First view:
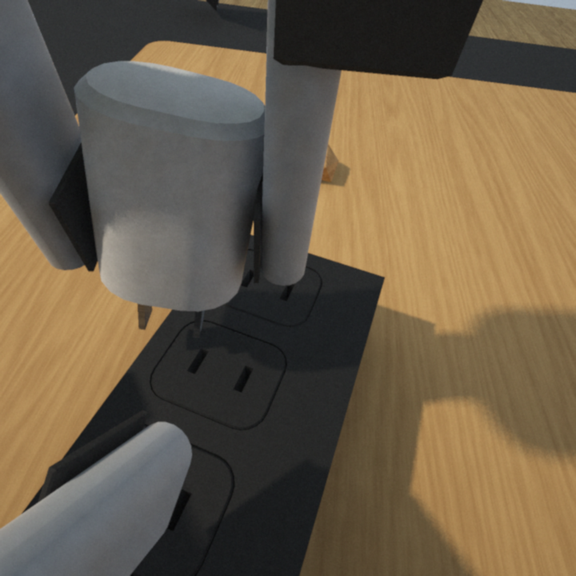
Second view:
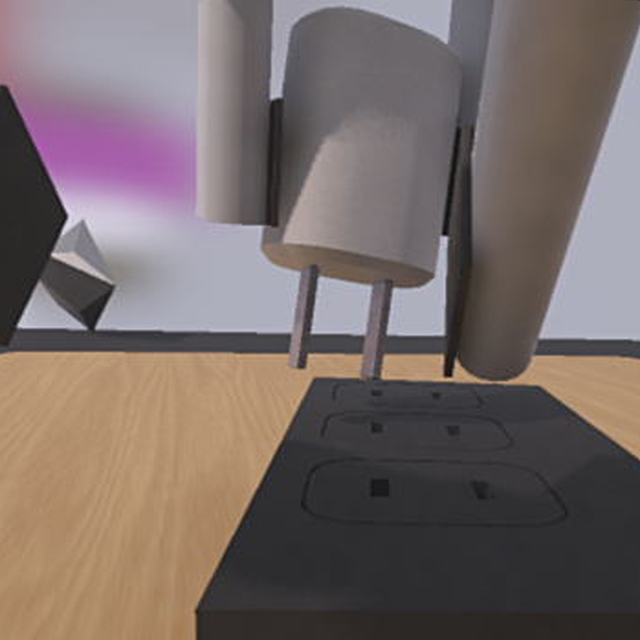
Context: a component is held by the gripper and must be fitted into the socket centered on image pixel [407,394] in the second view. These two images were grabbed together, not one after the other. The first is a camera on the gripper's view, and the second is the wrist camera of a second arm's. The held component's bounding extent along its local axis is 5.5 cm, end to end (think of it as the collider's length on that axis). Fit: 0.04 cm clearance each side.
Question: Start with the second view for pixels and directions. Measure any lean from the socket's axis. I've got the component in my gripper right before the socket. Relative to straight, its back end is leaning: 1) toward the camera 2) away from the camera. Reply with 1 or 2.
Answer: 2

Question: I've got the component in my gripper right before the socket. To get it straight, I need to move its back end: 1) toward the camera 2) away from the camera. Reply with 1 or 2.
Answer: 1

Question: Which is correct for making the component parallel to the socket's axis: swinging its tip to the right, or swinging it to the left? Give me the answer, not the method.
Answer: Right

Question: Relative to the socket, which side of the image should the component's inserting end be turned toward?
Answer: Right

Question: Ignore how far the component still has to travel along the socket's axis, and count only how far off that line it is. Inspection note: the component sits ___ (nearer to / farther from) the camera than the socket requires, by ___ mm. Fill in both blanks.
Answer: Nearer to, 28.5 mm

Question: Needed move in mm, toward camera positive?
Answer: -28.5 mm

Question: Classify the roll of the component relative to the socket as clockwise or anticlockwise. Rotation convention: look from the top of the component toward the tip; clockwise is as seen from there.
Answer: Anticlockwise

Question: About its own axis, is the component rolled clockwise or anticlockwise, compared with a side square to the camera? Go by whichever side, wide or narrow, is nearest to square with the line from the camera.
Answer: Anticlockwise

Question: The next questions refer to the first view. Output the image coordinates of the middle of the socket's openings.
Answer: (267, 284)

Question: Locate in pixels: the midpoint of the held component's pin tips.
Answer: (172, 324)

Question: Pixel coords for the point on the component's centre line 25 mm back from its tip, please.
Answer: (175, 244)

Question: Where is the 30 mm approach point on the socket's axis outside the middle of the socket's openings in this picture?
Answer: (272, 204)

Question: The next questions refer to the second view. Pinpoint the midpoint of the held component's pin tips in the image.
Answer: (334, 373)

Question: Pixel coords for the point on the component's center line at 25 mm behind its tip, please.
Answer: (354, 224)

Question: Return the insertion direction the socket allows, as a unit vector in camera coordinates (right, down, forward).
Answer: [-0.05, 0.98, 0.16]

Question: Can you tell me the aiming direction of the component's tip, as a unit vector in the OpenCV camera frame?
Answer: [-0.14, 0.99, 0.00]

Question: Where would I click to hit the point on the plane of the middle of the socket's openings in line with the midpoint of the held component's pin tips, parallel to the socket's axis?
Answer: (332, 422)

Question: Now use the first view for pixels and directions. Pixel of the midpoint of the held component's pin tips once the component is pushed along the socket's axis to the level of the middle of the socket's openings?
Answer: (177, 342)

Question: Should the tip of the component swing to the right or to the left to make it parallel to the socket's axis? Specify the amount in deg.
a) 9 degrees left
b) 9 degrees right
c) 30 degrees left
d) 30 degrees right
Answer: b
